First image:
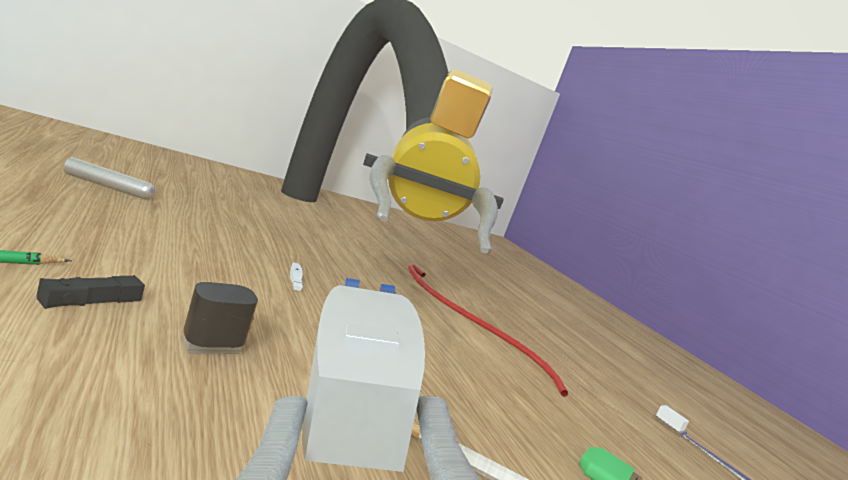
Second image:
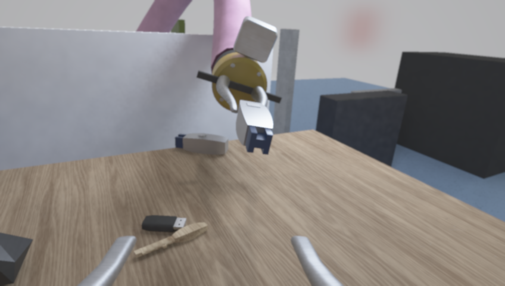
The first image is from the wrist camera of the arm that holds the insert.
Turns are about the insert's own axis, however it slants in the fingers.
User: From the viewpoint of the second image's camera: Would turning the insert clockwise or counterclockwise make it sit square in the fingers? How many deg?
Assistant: Clockwise, 8.1°

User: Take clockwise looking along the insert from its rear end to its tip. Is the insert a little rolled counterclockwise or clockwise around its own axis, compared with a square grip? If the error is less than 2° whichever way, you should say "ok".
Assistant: Clockwise

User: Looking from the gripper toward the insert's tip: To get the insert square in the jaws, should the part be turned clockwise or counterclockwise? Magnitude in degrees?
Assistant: Counterclockwise, 8.1°

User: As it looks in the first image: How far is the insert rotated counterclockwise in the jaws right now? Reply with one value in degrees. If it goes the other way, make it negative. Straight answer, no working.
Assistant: -8.1
